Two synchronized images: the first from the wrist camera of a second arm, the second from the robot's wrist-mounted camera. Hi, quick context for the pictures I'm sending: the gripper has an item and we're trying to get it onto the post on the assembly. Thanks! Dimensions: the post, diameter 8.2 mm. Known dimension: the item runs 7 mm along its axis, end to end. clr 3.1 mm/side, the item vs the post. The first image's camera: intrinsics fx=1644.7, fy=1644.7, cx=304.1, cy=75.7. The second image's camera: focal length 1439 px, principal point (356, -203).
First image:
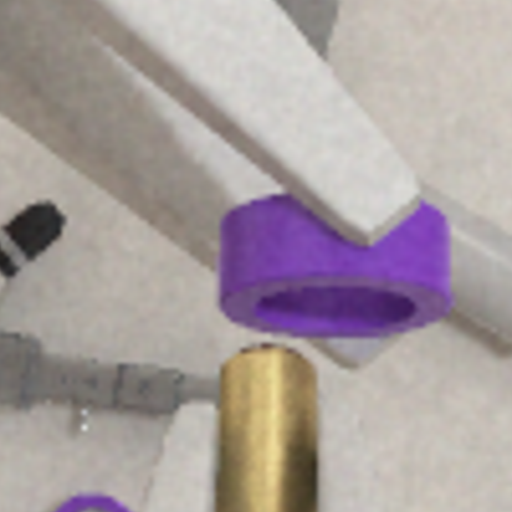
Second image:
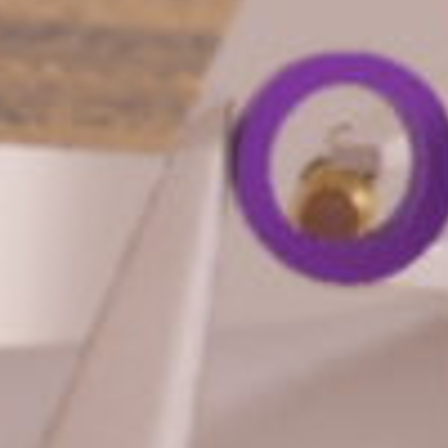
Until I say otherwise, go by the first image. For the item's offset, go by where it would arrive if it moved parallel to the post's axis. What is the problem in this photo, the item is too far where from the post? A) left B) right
B
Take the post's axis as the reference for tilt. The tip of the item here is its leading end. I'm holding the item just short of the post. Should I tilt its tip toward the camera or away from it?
Toward the camera.
